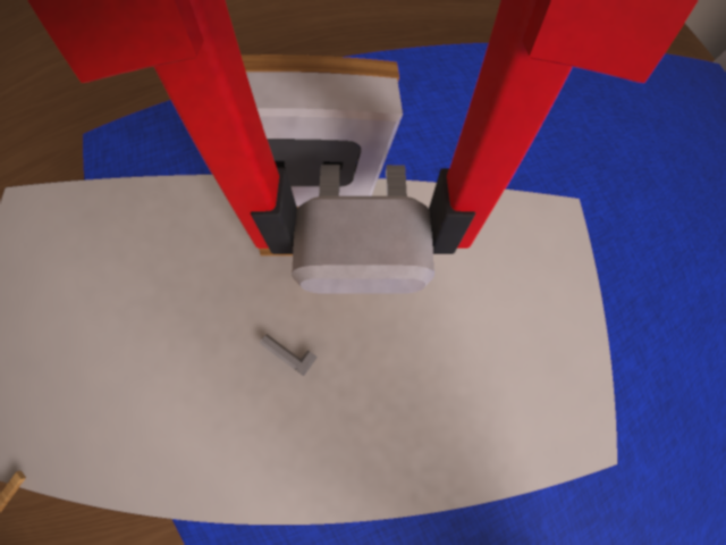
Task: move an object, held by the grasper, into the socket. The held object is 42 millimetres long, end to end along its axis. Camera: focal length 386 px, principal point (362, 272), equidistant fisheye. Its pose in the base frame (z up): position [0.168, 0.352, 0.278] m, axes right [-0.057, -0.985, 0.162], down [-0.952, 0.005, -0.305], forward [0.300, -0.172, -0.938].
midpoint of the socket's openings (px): (304, 165)
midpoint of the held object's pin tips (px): (362, 167)
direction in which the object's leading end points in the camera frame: [0.00, -0.94, 0.35]
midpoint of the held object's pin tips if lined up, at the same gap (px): (303, 187)
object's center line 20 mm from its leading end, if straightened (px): (366, 219)
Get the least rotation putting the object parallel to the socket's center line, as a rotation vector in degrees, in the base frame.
[0, -2, 4]
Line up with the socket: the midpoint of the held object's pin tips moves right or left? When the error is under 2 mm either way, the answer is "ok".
left
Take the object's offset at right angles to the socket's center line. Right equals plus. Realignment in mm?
-21.1 mm
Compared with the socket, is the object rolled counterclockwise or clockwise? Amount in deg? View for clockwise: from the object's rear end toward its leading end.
9.3° counterclockwise
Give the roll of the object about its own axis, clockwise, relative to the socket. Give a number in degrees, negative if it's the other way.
-9.3
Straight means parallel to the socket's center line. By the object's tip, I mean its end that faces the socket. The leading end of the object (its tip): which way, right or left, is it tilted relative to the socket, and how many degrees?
Right, 3.4°
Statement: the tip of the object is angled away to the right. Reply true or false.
true
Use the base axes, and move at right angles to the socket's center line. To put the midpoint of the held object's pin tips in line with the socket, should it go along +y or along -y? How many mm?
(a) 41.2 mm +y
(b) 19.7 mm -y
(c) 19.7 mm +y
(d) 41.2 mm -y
c
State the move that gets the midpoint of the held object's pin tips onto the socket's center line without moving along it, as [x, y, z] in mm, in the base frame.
[0.0, 19.7, -14.8]
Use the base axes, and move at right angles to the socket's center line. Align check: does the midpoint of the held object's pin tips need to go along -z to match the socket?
yes
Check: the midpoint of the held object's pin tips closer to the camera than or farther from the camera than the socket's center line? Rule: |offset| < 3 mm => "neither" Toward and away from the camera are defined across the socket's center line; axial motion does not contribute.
closer
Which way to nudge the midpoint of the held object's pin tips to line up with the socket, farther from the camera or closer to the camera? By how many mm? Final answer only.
12.7 mm farther
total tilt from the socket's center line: 4.2°
